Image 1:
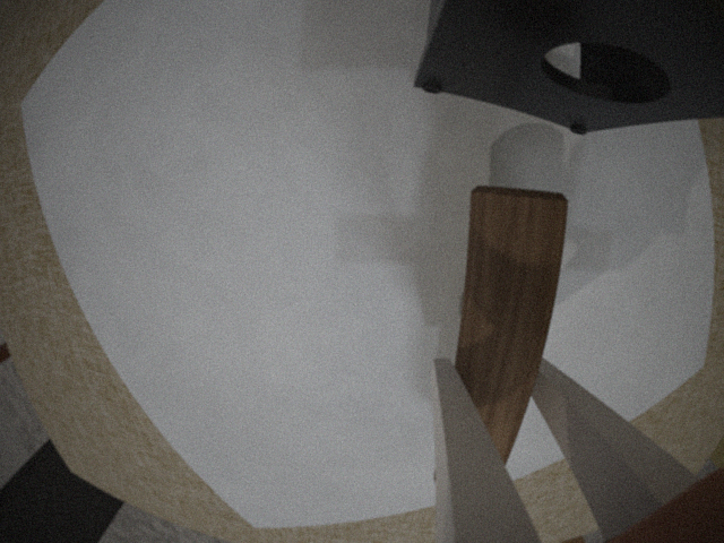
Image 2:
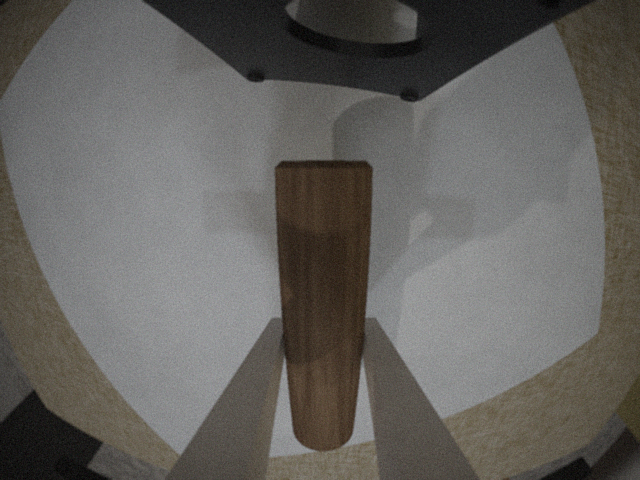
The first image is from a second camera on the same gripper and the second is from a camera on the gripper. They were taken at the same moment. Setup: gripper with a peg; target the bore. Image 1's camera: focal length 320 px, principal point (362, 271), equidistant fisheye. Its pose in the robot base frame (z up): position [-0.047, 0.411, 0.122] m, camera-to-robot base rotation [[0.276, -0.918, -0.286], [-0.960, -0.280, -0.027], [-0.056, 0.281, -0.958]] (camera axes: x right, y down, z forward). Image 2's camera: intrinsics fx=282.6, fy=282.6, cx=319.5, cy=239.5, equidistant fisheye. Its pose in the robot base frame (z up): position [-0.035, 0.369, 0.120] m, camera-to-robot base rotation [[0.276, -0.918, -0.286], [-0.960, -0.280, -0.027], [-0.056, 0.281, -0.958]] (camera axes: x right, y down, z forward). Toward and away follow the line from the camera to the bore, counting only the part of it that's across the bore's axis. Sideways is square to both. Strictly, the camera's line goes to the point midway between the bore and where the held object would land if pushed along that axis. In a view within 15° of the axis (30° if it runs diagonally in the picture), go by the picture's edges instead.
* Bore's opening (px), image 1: (606, 77)
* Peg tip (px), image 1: (519, 188)
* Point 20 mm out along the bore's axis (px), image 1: (600, 164)
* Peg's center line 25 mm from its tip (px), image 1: (512, 271)
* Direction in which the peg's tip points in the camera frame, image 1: [0.00, -0.96, -0.28]
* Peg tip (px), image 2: (323, 160)
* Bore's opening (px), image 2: (356, 30)
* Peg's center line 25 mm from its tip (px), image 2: (323, 240)
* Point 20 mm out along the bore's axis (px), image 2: (343, 123)
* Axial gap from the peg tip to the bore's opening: 27.9 mm
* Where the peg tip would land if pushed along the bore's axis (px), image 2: (336, 71)
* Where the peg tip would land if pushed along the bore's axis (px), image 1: (531, 98)
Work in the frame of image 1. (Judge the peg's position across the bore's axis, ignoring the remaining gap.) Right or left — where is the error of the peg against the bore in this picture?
Left
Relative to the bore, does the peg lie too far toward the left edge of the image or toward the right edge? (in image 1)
It lies too far toward the left edge.
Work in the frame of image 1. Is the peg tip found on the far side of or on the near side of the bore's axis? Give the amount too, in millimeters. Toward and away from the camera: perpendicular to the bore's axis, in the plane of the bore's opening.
24.8 mm to the far side
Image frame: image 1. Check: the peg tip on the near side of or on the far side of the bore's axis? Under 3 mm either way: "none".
Far side
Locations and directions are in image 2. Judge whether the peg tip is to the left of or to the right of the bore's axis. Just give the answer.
Left
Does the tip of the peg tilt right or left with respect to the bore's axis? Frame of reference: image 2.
Left
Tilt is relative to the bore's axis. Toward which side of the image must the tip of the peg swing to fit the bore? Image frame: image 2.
Right
